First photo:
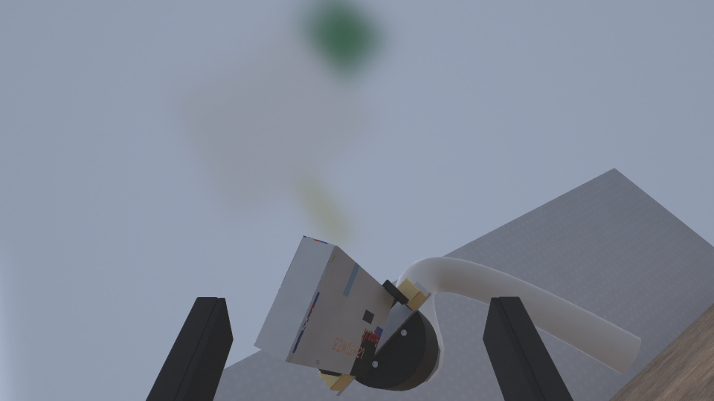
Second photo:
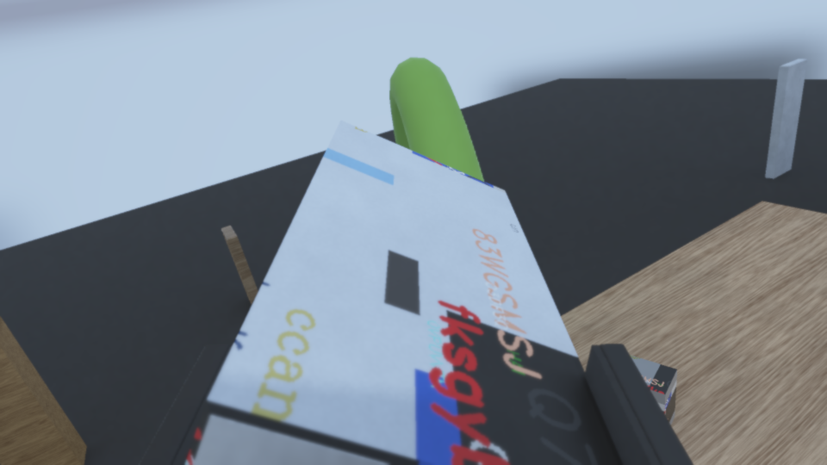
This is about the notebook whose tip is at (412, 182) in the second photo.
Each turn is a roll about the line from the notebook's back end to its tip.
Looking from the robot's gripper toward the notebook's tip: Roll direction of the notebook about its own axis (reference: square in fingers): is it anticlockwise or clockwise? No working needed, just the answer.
Clockwise

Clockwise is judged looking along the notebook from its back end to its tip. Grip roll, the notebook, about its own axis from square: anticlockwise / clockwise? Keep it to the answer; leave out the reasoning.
Clockwise
